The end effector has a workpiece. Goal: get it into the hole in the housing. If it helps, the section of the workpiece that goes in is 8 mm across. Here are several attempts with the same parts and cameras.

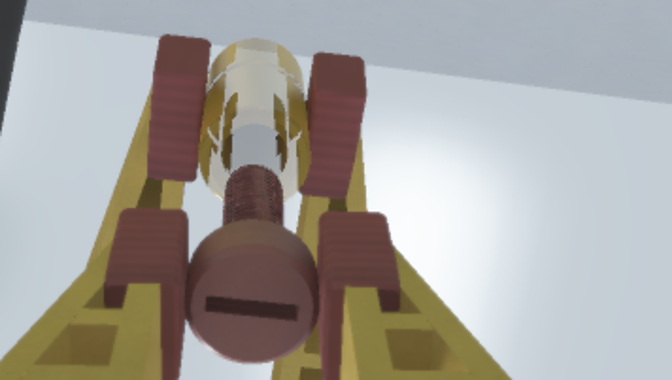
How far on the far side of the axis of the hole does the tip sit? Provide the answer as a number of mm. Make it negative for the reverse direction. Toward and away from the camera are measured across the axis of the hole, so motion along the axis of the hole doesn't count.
0.0
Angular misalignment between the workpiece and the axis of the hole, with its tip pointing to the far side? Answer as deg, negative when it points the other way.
0
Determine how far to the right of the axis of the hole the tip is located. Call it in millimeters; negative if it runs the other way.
0.0
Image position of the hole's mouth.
(254, 159)
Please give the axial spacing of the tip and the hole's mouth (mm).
11.4 mm

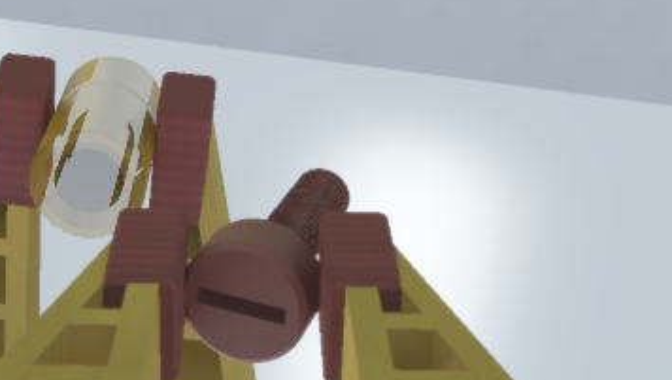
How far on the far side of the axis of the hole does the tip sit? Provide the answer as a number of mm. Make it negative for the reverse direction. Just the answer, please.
-3.8
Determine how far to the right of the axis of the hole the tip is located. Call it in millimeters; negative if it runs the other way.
31.7
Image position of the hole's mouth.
(87, 185)
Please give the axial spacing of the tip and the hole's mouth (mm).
3.4 mm

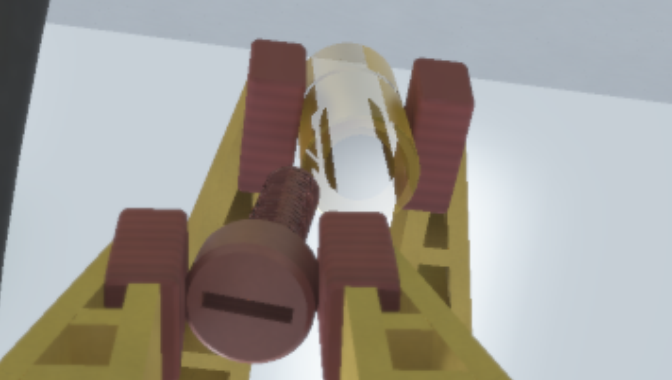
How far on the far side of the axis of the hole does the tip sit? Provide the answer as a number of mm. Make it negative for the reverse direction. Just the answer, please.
1.3
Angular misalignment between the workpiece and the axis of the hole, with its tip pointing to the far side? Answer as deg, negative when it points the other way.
1
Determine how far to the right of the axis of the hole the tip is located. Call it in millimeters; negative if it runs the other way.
-9.4
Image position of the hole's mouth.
(360, 172)
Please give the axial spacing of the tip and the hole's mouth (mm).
0.8 mm

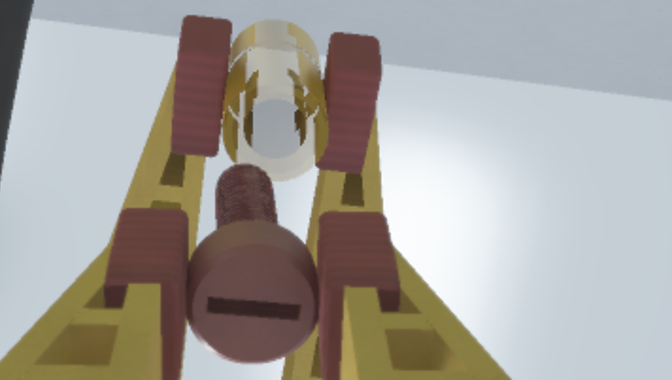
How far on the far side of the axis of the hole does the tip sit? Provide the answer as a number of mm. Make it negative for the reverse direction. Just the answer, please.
0.2
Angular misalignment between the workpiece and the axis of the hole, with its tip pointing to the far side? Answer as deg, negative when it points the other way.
0
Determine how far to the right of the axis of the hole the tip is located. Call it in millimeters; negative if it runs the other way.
-4.4
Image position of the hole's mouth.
(275, 133)
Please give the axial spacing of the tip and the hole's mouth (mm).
21.2 mm

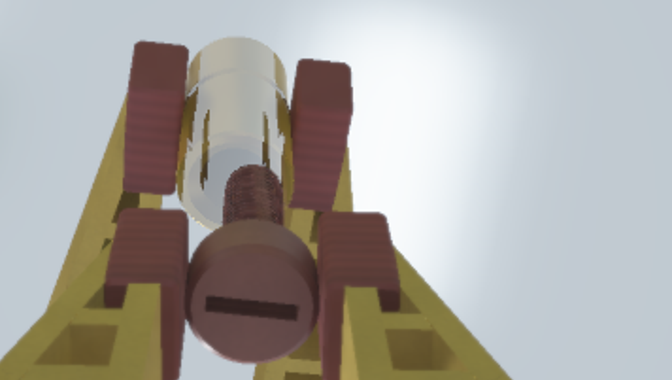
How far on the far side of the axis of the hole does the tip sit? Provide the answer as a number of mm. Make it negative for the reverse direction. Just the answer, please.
0.0
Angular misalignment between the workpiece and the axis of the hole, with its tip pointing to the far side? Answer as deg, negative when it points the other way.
6
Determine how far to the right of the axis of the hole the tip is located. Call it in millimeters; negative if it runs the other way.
2.5
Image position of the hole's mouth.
(235, 185)
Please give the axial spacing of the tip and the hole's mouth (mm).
1.4 mm
